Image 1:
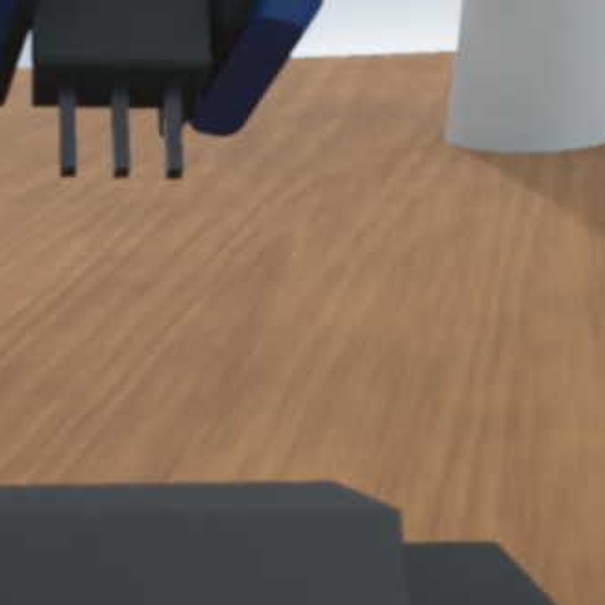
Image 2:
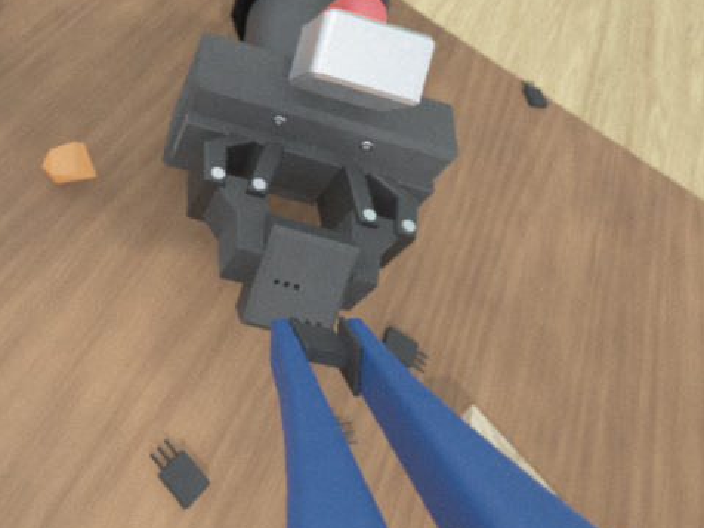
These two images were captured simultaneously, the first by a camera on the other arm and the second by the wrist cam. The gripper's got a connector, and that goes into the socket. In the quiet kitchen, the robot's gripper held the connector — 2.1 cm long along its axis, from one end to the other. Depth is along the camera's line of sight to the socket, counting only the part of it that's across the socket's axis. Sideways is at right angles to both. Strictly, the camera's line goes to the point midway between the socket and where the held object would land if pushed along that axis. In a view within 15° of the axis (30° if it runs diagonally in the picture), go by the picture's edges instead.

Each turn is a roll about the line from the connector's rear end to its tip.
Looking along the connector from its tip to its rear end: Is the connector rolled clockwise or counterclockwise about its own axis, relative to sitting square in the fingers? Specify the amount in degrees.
13° counterclockwise
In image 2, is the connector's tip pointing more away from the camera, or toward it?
away
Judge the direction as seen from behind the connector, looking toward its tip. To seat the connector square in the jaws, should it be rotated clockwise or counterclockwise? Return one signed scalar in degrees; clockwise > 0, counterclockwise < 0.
-13
